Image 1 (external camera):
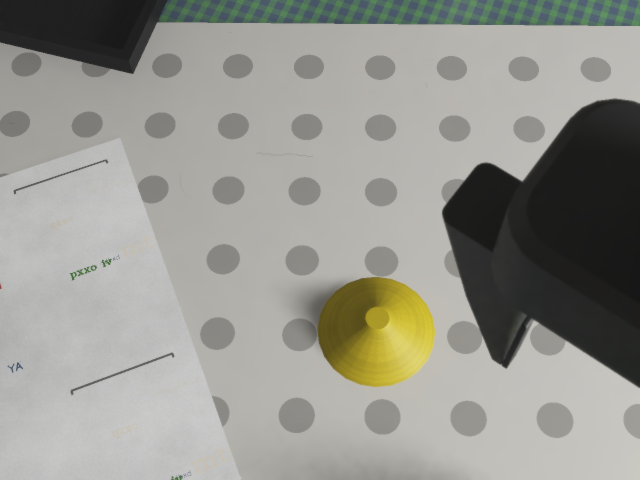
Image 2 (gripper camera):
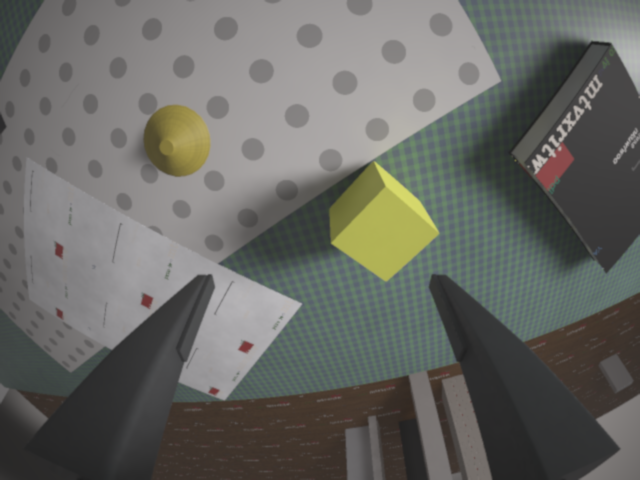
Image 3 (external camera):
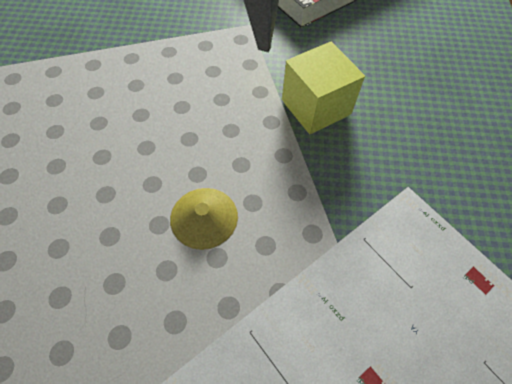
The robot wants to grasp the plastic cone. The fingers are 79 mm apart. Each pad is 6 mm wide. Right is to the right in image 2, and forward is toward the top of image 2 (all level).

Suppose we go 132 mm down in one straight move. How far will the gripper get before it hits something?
About 76 mm
